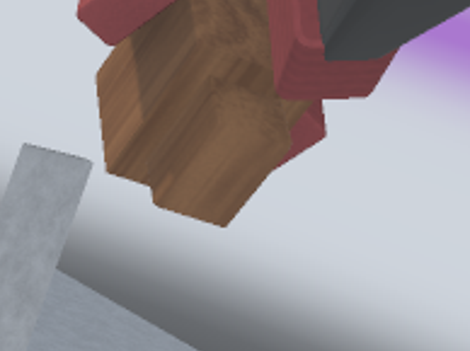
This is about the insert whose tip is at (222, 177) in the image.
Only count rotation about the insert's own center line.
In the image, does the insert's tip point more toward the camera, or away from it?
toward
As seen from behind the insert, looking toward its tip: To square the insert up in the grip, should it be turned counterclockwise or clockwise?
counterclockwise
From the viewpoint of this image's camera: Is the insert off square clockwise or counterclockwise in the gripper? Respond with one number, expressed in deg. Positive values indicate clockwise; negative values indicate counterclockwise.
-19
